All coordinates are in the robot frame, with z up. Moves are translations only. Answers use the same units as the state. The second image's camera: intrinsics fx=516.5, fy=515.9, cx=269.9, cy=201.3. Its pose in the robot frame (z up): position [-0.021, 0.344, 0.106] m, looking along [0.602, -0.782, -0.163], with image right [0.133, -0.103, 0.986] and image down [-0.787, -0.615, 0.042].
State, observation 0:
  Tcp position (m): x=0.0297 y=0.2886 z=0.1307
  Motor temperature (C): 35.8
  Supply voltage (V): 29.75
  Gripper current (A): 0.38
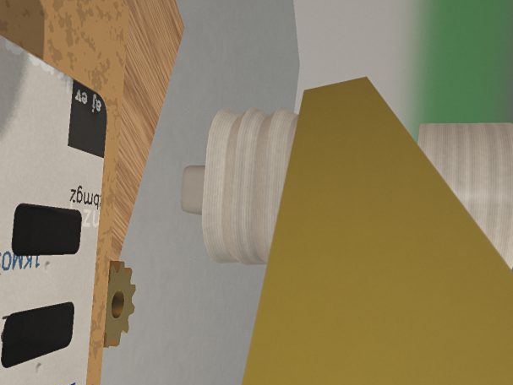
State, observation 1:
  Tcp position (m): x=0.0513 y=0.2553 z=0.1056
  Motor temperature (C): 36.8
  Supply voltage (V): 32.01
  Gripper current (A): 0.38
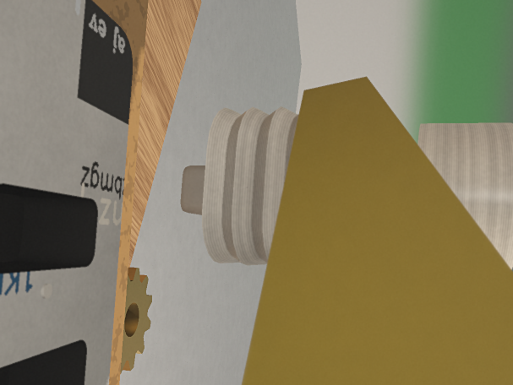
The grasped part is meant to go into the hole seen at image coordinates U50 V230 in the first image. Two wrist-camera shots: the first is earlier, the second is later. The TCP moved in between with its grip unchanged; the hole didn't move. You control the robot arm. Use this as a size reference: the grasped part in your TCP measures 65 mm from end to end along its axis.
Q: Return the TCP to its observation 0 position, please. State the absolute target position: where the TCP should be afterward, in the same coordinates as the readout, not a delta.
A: x=0.0297 y=0.2886 z=0.1307

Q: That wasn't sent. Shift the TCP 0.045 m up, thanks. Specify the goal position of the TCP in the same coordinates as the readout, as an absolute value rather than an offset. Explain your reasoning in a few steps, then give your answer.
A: Now at x=0.0513 y=0.2553 z=0.1056
Move by x=0.0000 y=0.0000 z=0.0450
x: 0.0513 + 0.0000 = 0.0513
y: 0.2553 + 0.0000 = 0.2553
z: 0.1056 + 0.0450 = 0.1506
Answer: x=0.0513 y=0.2553 z=0.1506
